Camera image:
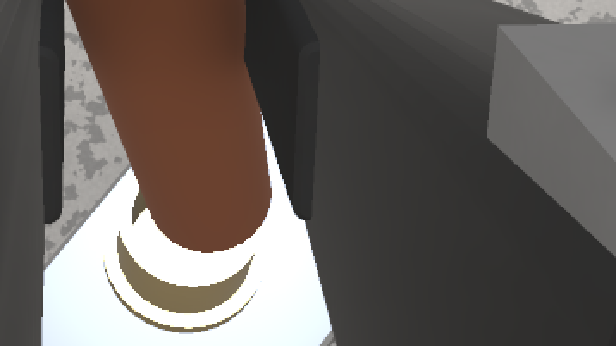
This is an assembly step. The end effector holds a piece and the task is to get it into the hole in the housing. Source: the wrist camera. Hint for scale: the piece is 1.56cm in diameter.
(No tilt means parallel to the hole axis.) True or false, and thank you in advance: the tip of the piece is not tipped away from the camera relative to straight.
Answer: False

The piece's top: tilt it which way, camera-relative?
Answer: Away from the camera.

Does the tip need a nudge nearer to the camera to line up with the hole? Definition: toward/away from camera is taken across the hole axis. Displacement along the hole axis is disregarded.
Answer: no

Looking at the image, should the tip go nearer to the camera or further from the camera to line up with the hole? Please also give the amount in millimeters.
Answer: 2.5 mm further

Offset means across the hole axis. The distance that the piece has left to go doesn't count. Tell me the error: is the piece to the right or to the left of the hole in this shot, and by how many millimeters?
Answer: To the right, 1.7 millimeters

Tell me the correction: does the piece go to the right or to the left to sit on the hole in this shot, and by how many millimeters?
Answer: To the left, 1.7 millimeters

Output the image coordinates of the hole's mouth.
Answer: (190, 216)

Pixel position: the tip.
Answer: (208, 192)

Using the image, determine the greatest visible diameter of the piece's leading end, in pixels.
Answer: 125

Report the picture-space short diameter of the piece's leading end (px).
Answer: 116

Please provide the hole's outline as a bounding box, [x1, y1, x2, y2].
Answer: [132, 162, 248, 272]

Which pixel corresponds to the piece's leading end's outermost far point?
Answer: (219, 136)

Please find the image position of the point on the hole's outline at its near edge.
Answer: (179, 271)

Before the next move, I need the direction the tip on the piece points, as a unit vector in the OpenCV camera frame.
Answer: [0.21, 0.41, 0.89]

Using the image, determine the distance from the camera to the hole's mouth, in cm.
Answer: 18.9 cm

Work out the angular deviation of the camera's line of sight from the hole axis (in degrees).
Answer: 19.6

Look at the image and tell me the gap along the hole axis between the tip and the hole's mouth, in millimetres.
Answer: 17.2

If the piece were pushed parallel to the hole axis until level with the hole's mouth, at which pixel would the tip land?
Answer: (199, 236)

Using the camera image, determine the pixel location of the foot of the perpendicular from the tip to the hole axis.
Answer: (198, 171)
